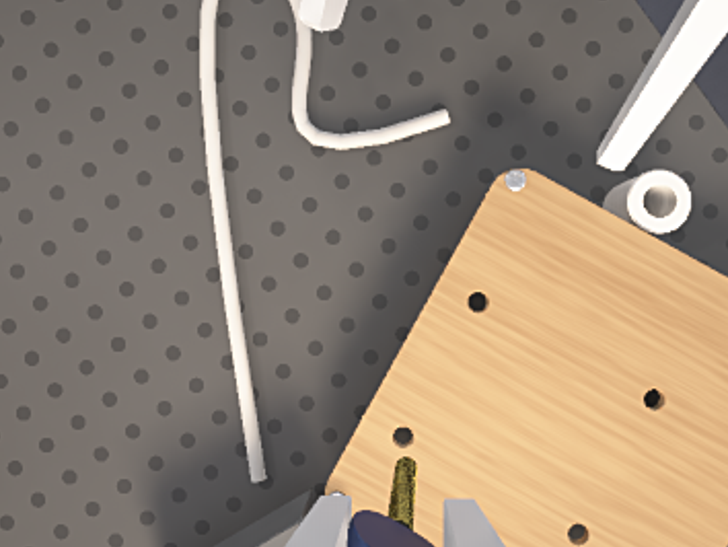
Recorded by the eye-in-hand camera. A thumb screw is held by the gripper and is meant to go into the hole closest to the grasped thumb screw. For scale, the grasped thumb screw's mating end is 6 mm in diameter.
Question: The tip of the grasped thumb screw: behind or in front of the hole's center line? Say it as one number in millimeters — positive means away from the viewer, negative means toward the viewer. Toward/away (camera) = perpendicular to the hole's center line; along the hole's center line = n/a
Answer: 1.2
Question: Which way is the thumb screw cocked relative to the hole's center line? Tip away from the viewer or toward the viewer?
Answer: toward
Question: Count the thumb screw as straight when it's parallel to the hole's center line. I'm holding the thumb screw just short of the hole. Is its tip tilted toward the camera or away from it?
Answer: Toward the camera.
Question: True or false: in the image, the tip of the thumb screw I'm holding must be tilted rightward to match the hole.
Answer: False
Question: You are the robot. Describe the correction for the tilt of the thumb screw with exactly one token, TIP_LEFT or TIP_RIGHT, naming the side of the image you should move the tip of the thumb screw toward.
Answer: TIP_LEFT
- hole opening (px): (403,436)
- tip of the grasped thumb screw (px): (406,466)
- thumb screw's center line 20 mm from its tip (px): (402,500)
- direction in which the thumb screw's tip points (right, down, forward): [0.07, -0.09, 0.99]
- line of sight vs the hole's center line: 15°
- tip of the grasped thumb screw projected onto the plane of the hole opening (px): (405,440)
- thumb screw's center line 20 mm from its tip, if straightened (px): (407,494)
